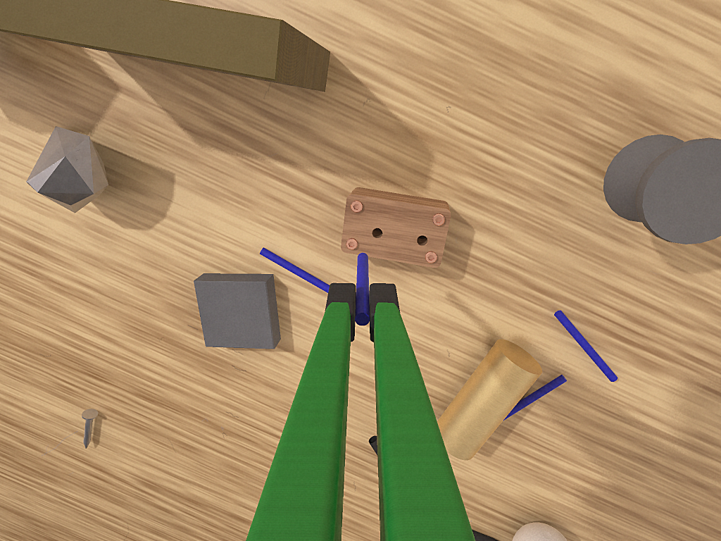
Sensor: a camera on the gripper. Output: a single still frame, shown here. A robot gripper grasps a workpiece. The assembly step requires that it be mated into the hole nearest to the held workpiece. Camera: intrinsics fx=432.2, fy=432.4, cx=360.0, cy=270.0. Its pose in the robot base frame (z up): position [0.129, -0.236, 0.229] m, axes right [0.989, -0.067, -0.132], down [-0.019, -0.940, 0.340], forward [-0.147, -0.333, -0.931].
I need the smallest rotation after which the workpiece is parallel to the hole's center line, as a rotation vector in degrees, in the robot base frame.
[-3, -7, 0]

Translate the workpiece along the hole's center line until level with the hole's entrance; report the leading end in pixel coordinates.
(372, 233)

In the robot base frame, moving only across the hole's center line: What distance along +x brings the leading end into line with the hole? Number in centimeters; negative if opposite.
0.23

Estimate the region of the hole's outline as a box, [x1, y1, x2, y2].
[372, 228, 382, 238]

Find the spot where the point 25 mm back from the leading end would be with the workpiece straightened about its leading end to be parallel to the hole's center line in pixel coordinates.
(354, 279)

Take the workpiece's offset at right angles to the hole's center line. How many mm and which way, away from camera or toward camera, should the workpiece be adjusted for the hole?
0.8 mm toward the camera.

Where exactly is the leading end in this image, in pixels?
(362, 257)

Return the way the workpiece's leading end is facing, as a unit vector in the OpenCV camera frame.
[0.01, -0.38, 0.93]

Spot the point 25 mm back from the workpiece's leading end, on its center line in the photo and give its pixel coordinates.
(362, 281)

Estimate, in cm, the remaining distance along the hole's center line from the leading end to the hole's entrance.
3.93 cm

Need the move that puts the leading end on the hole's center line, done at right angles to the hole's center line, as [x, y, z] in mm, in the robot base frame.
[2.3, -0.1, 0.0]

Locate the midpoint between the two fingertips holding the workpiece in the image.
(362, 295)

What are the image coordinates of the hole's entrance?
(377, 233)

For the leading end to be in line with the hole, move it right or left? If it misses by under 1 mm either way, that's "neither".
Right

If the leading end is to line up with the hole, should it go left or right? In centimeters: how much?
0.21 cm right

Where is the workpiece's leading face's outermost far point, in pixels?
(361, 262)

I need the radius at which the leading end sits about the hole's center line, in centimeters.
0.23
